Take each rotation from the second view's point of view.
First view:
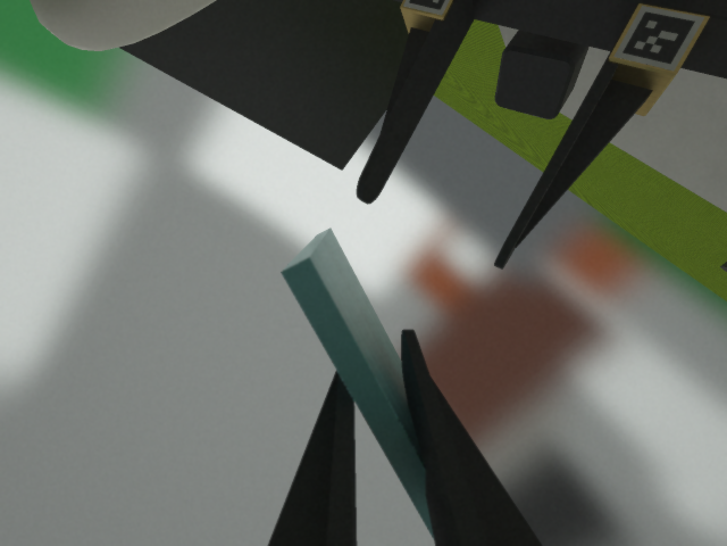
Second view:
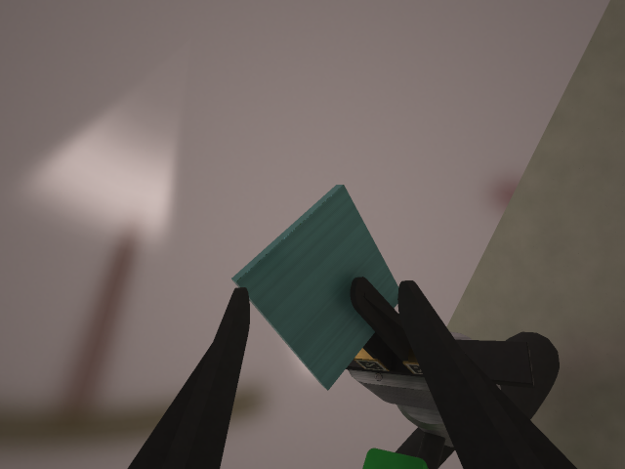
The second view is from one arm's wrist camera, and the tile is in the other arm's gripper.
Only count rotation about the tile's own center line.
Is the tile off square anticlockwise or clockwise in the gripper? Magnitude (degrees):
25° clockwise
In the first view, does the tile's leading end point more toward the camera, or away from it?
Away
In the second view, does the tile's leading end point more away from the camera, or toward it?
Toward
